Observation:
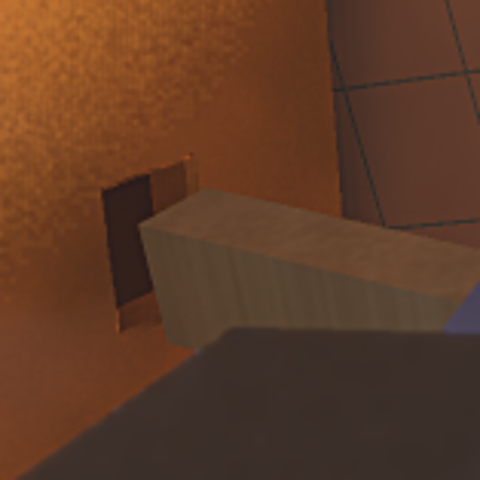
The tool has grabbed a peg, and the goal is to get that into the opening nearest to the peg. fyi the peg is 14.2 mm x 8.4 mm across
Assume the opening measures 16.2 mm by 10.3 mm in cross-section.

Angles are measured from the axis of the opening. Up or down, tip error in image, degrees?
Up 2°
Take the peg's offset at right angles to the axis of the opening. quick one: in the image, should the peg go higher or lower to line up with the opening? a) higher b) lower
a
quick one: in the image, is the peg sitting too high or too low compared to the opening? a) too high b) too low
b
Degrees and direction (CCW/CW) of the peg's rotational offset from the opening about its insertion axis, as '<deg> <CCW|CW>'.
8 CCW
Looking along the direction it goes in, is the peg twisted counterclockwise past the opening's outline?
Yes.
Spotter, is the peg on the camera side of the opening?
Yes
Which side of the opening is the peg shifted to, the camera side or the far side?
The camera side, 2.9 mm.
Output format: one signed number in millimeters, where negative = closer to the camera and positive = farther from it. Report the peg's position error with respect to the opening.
-2.9
